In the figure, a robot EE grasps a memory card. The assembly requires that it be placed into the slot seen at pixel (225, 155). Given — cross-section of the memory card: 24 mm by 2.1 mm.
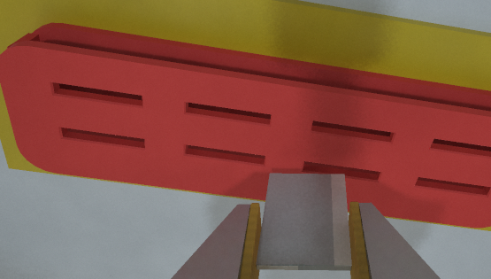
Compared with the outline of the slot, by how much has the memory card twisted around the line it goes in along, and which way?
Anticlockwise, 8.9°.
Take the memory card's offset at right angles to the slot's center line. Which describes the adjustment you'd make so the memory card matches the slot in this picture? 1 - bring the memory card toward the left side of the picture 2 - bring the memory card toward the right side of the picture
1
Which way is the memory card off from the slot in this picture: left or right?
right
